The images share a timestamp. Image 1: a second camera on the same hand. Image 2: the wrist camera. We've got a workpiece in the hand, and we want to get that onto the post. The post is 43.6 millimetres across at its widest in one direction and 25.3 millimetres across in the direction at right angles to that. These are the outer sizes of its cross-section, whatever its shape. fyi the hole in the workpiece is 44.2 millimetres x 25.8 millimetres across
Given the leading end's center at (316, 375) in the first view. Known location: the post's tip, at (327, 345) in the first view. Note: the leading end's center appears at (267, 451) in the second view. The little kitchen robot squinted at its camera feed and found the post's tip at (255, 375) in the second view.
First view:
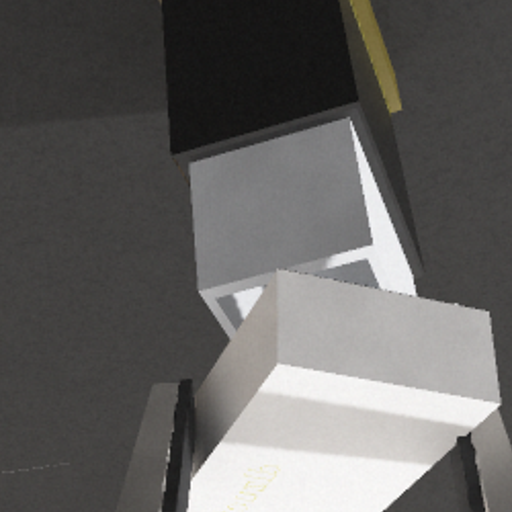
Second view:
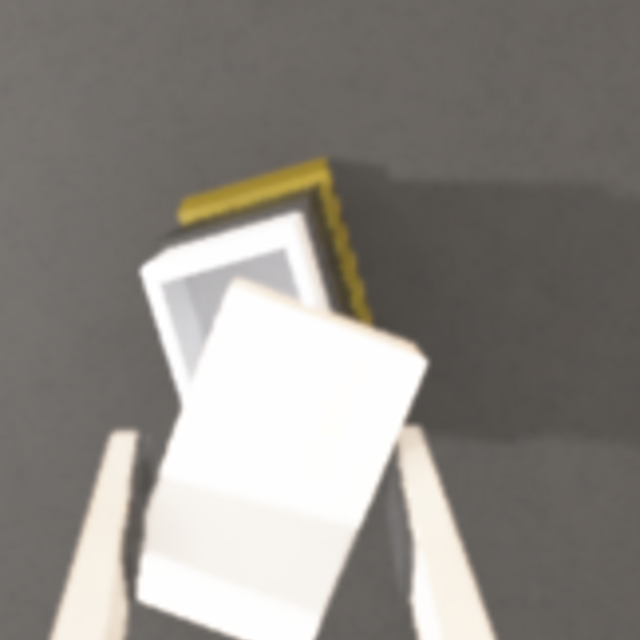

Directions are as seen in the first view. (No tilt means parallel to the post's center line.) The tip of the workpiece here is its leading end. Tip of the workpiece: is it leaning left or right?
Right.
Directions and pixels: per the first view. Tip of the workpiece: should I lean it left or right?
Left.
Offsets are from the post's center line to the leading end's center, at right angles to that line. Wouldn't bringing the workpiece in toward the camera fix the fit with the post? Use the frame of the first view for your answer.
No
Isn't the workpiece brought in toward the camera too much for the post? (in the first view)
Yes
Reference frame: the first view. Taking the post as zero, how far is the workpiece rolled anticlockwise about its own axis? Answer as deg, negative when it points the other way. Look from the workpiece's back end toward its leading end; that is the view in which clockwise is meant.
-38
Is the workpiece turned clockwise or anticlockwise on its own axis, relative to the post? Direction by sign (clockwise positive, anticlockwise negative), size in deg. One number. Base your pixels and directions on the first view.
38
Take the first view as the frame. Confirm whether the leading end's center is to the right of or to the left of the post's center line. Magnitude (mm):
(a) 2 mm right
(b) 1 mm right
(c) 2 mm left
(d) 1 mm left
c
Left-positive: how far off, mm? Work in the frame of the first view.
2 mm
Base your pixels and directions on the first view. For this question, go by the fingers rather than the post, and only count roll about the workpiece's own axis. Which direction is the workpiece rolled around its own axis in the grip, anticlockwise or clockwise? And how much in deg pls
22° clockwise
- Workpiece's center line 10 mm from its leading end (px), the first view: (317, 441)
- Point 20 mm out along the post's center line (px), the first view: (345, 466)
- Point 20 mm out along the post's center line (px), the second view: (241, 408)
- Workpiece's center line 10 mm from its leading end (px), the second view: (268, 470)
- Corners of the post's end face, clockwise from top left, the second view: (142, 268), (291, 225), (367, 481), (220, 517)
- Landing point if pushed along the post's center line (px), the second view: (273, 432)
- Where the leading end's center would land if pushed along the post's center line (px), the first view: (307, 312)
